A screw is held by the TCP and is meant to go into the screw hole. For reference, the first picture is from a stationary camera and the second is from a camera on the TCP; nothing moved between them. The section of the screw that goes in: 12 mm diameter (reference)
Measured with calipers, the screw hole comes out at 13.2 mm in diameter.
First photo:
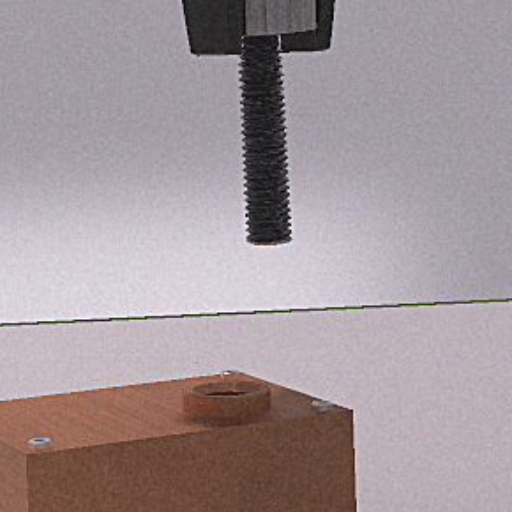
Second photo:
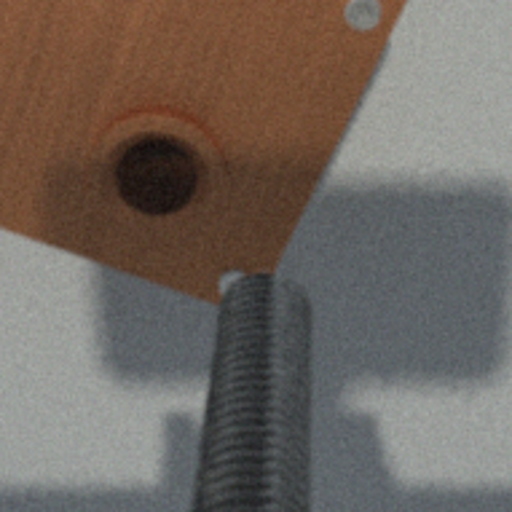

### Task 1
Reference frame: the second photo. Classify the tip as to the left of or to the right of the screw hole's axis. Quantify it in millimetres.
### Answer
Right, 16 mm
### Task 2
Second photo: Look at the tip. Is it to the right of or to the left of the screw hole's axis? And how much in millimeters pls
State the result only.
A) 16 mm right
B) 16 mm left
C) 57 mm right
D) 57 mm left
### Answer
A
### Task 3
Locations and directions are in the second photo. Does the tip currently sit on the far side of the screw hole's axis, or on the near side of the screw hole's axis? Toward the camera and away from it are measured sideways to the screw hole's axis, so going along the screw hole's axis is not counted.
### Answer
Far side
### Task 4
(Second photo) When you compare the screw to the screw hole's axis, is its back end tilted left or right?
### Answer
Left
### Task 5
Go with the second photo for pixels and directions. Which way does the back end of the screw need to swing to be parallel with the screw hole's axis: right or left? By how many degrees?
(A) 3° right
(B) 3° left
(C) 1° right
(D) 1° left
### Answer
A
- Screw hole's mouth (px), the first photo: (226, 388)
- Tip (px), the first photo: (269, 241)
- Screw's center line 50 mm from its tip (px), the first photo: (259, 45)
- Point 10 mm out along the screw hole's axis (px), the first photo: (224, 348)
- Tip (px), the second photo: (265, 308)
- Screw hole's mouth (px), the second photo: (155, 183)
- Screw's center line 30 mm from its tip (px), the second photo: (253, 464)
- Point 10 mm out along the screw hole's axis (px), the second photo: (150, 210)
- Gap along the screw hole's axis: 35 mm
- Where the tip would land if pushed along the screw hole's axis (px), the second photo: (259, 196)
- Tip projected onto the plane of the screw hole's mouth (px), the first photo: (274, 378)
